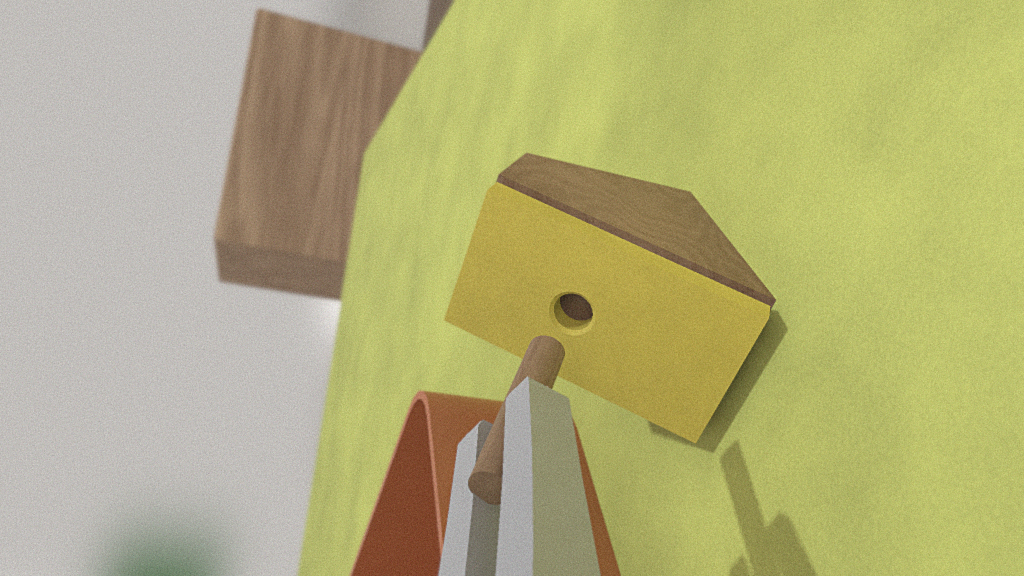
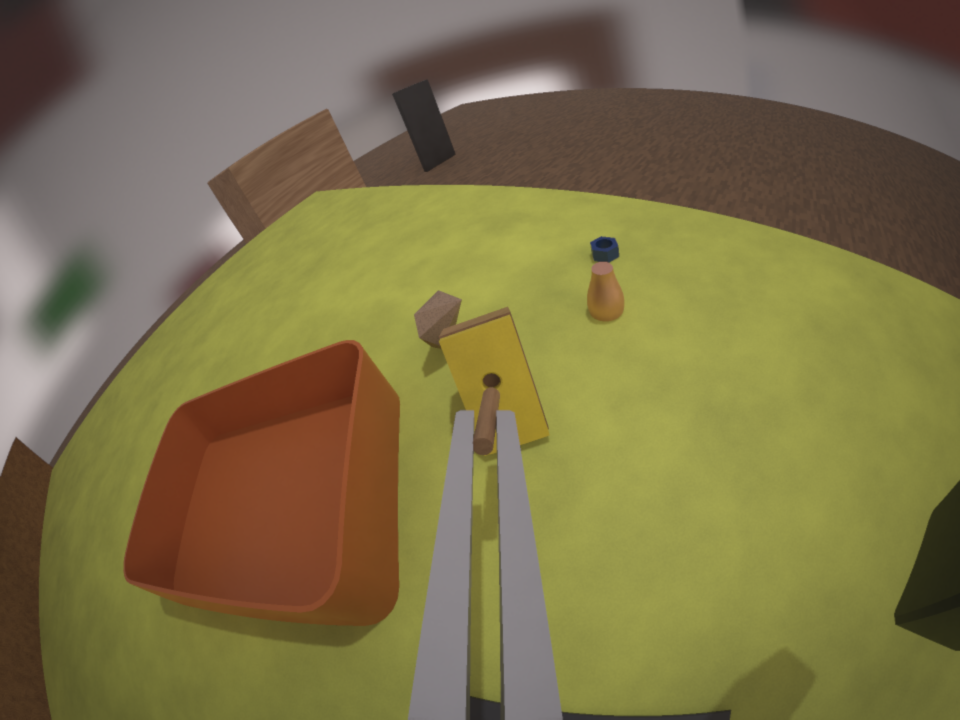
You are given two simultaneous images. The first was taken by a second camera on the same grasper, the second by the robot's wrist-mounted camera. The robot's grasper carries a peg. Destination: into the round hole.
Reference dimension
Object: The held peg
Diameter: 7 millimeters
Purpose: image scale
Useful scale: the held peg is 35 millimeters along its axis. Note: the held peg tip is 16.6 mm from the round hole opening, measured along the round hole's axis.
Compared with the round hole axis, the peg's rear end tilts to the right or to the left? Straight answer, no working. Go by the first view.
right
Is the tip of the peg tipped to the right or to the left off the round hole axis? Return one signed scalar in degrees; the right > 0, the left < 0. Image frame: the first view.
-2
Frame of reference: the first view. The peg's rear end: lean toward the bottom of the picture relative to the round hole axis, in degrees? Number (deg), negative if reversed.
9
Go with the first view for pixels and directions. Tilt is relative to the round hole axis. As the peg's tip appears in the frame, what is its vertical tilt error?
Tip tilted up
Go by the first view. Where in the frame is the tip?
[546, 350]
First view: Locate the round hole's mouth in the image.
[572, 313]
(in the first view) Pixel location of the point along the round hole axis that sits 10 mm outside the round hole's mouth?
[558, 335]
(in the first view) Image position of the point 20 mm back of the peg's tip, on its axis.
[517, 421]
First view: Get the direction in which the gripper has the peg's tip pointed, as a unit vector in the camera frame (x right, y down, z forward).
[0.28, -0.53, 0.80]
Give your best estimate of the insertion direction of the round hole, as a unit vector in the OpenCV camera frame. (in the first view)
[0.33, -0.39, 0.86]
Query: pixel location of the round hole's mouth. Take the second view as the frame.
[491, 382]
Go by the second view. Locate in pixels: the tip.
[491, 395]
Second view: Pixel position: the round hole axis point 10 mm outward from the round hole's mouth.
[491, 390]
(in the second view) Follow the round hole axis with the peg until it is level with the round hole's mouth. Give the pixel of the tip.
[490, 382]
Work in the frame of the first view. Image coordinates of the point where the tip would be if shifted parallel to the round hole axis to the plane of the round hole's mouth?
[570, 313]
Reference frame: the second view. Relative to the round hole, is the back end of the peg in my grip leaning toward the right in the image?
No
